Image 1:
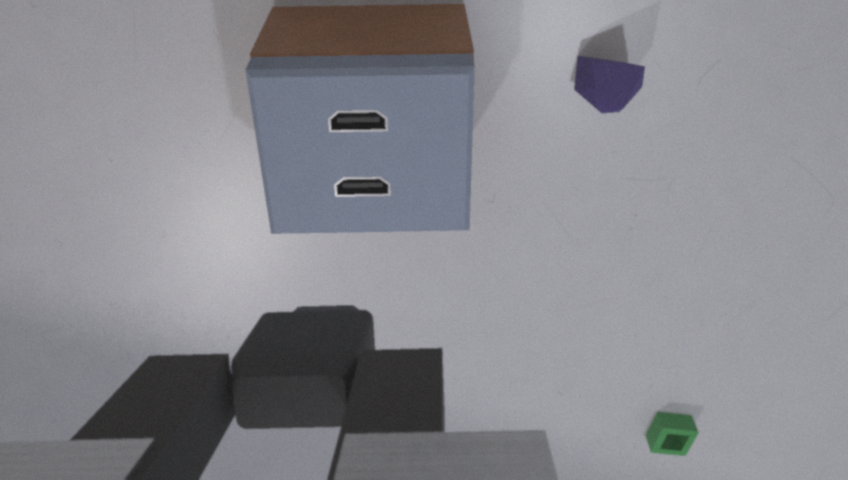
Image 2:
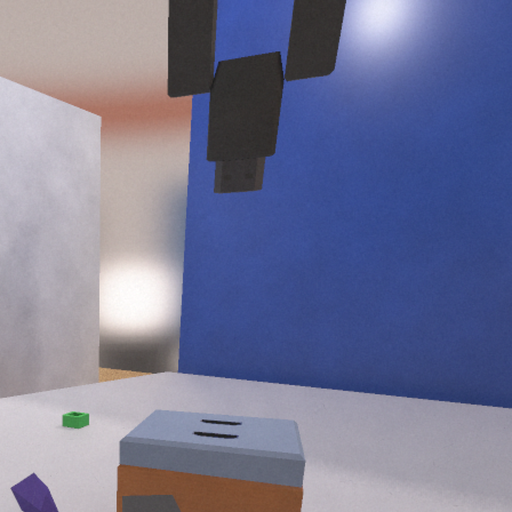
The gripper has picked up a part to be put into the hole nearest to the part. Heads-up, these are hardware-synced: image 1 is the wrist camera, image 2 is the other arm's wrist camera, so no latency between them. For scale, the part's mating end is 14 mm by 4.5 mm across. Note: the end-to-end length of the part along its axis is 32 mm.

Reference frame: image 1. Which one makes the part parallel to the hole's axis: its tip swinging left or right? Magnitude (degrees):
Left, 6°

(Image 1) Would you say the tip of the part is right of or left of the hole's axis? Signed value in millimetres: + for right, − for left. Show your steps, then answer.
Tip at [326, 316], hole at [357, 121]
Gap along the axis ≈ 78.5 mm
Pushed straight in, it lands at [353, 121]
Its miss has a component of 4.3 px left
Scale that way ≈ 3.79 px/mm
Offset = 4.3 / 3.79 = 1.1 mm
Answer: -1.1

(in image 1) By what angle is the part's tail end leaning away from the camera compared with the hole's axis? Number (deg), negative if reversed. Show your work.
Tip at [326, 316]
30 mm back along its center line: [293, 394]
If it were straight, that would be at [307, 454]
The difference has a component of 47.4 px toward the camera
At about 4.73 px/mm, that's 47.4 / 4.73 = 10.0 mm
Its tail end leans asin(10.0 / 30) = 19° that way, so its tip points away from the camera
Answer: -19

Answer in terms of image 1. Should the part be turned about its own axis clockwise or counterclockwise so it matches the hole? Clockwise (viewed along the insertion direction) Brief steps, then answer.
Across its tip, its midline runs from [287, 318] to [365, 315]
Matched to the hole, that would run from [287, 316] to [365, 317]
So it's rolled about 2° counterclockwise
Answer: Clockwise
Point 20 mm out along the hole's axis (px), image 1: [353, 157]
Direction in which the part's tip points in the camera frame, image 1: [0.03, -0.25, 0.97]
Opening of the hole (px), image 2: [214, 435]
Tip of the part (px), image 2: [237, 191]
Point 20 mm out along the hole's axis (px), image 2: [219, 379]
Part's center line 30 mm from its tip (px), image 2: [248, 68]
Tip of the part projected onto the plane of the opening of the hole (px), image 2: [218, 435]

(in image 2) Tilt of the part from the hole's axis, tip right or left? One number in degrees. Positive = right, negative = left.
-1
